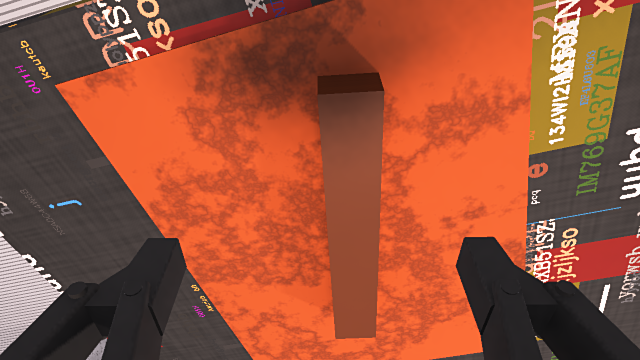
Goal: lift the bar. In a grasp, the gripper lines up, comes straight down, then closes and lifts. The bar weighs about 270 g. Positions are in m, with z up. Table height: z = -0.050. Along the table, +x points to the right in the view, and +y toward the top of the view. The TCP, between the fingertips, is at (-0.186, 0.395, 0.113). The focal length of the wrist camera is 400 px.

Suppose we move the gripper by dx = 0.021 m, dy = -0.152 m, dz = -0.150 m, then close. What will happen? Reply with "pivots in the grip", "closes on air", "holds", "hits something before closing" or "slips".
holds
